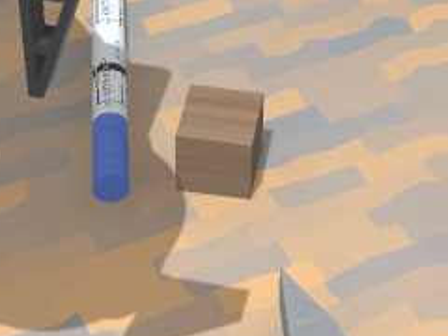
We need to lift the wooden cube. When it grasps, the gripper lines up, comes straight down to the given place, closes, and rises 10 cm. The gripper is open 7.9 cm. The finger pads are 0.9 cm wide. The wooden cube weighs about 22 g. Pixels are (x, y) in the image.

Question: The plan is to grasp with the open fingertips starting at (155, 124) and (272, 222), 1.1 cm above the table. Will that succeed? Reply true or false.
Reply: false
